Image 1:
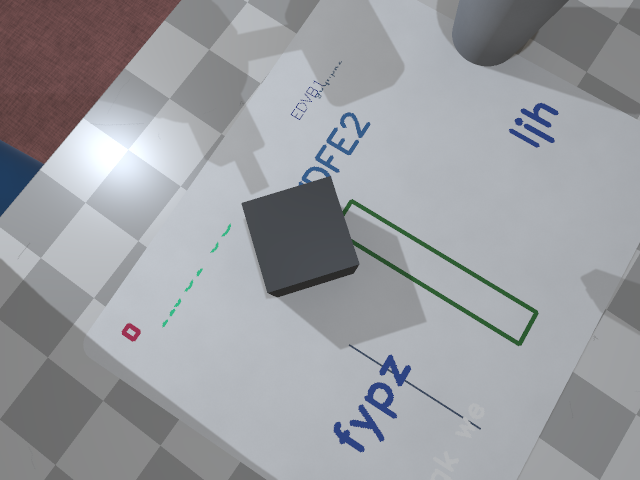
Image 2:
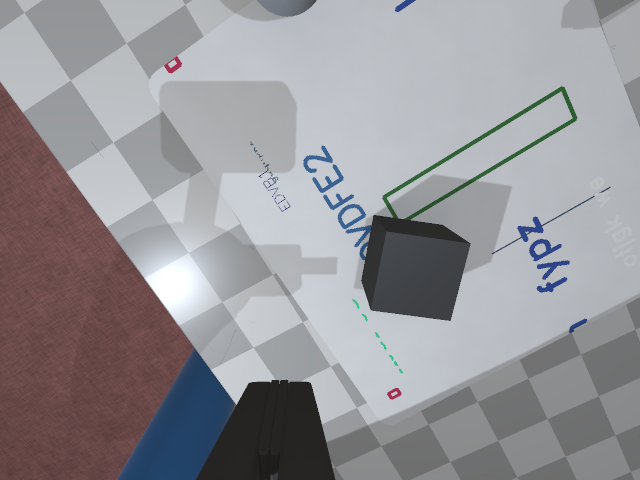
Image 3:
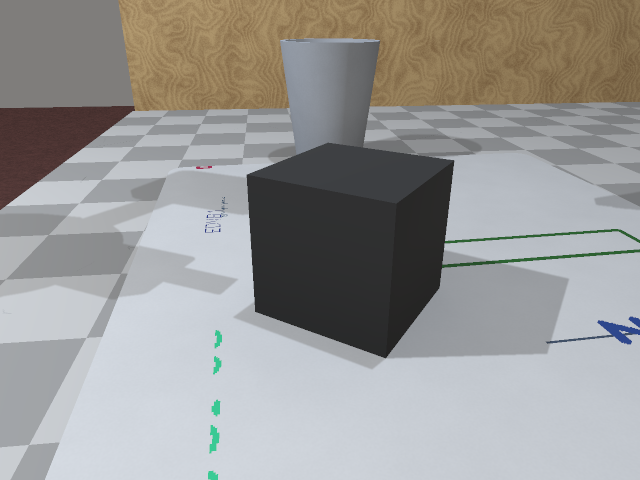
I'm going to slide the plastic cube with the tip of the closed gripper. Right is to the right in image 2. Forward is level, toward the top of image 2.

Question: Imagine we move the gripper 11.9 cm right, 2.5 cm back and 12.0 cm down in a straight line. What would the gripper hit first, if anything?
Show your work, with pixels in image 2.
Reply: Path of the gripper's tip: (280, 392) to (498, 296)
Height above the table: 18.7 cm to 6.8 cm
Nothing is in the way.
Answer: Nothing
